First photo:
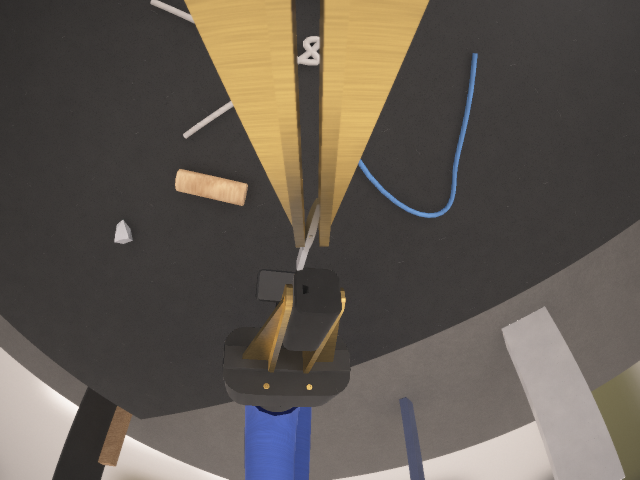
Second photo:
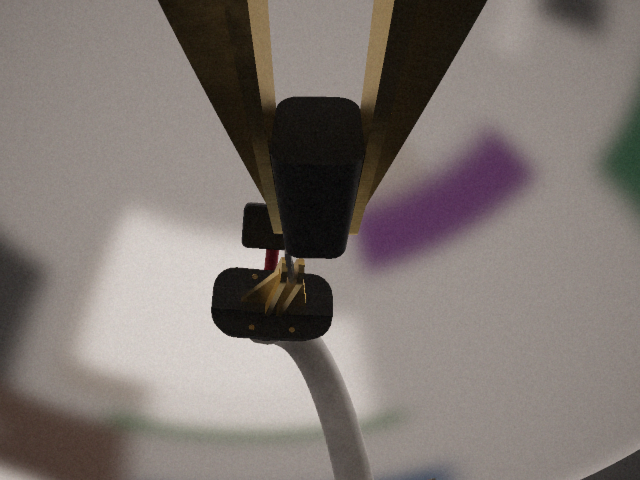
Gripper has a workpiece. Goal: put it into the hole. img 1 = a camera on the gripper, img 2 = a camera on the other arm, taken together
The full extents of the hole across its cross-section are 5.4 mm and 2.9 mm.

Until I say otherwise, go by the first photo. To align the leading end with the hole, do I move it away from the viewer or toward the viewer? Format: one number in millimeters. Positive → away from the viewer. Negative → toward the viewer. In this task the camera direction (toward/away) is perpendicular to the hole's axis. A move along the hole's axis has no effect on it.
2.5
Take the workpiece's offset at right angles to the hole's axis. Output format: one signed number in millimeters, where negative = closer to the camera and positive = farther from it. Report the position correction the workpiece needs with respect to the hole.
2.5
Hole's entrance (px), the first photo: [305, 289]
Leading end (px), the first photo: [299, 266]
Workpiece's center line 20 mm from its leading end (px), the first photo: [308, 237]
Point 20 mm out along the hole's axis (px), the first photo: [313, 266]
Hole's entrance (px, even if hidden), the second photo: [299, 228]
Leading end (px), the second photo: [287, 249]
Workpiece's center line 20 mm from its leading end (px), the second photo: [290, 267]
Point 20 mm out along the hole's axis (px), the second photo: [301, 250]
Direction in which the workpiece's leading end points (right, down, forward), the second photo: [0.02, -0.48, -0.88]
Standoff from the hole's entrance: 20.8 mm
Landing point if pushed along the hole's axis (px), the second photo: [283, 226]
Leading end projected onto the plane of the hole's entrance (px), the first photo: [292, 290]
